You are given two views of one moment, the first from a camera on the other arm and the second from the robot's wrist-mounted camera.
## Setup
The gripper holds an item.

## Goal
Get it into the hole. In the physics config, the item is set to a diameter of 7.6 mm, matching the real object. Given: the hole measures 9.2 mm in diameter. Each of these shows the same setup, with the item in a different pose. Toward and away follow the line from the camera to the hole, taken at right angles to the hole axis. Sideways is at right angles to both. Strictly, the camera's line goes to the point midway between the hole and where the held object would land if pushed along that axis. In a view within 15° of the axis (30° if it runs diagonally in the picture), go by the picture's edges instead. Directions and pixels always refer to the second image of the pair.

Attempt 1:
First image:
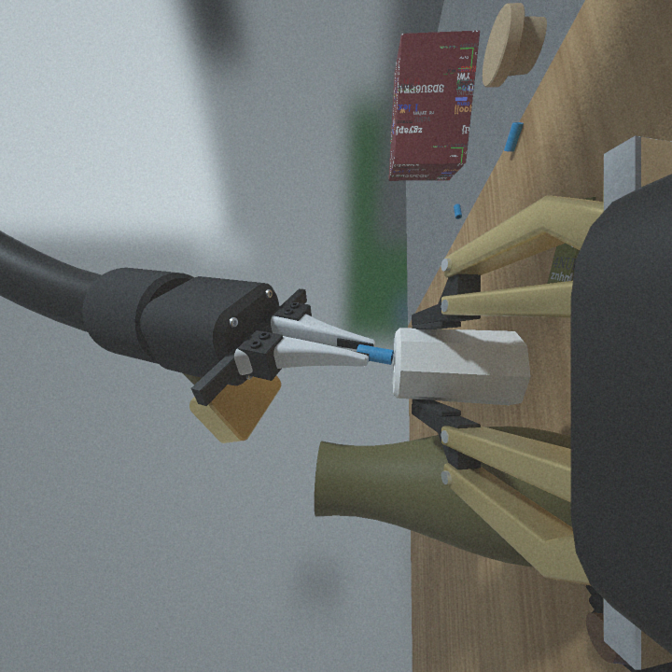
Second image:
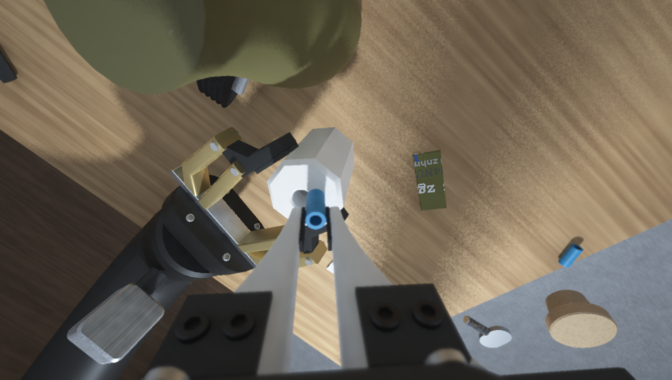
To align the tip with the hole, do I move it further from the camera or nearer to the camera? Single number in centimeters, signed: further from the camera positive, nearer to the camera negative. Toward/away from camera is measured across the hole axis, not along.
+0.5
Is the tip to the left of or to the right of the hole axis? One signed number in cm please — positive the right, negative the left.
+0.5
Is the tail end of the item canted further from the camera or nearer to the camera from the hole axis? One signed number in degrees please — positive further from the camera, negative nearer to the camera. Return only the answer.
-6
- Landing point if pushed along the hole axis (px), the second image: (316, 195)
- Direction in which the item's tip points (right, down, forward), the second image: [-0.06, -0.44, 0.90]

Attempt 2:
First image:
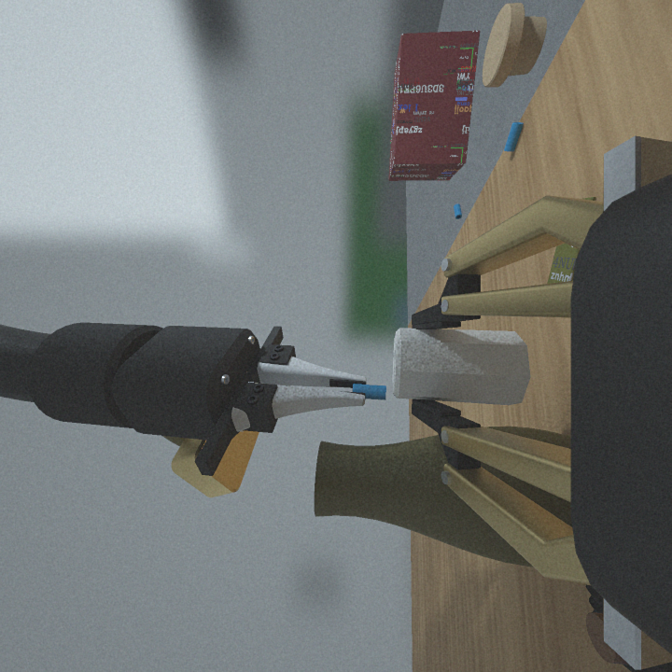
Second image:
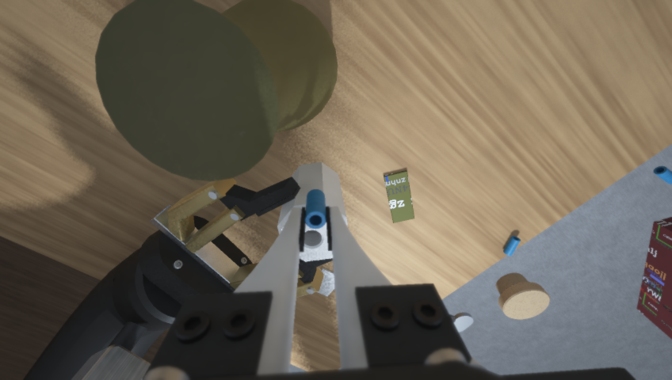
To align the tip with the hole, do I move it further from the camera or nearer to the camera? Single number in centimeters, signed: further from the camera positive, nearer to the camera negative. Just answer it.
+2.4
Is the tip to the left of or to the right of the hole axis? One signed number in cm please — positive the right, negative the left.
+0.1
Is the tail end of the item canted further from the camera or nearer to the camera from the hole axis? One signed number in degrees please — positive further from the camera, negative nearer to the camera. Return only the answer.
0
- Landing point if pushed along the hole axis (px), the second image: (315, 193)
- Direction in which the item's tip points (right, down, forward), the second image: [-0.07, -0.43, 0.90]

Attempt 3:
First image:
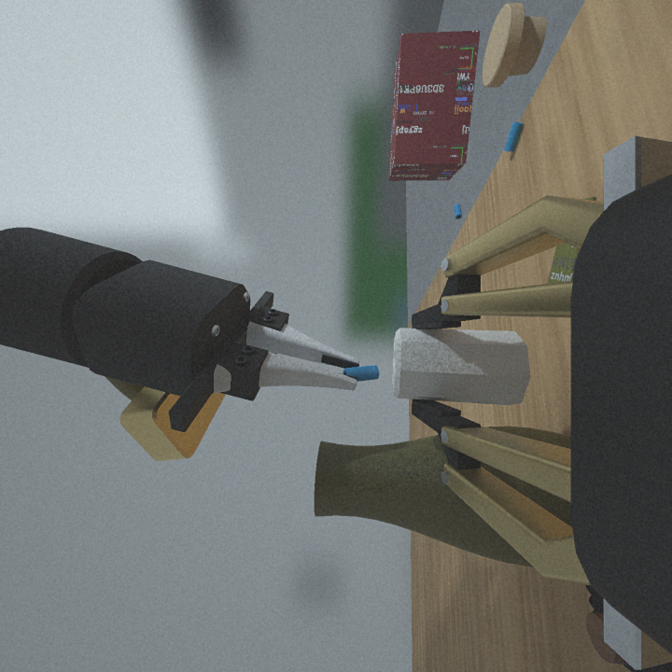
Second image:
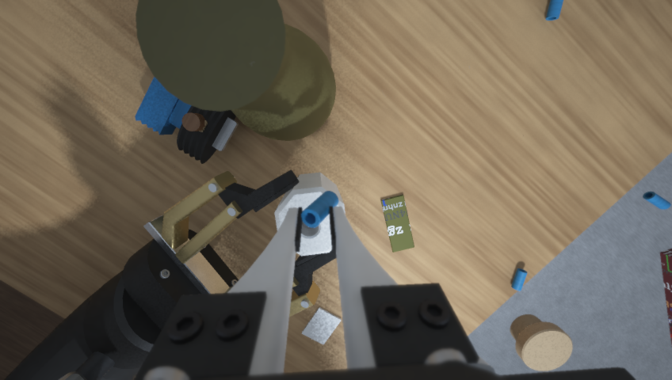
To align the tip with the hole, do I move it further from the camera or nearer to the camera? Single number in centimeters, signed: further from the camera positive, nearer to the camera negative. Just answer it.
+1.5
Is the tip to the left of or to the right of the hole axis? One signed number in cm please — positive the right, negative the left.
+0.9
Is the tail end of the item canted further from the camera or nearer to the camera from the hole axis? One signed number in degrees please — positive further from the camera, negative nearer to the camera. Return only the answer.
+11
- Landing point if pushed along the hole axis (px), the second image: (329, 194)
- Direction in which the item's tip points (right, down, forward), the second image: [0.38, -0.35, 0.86]
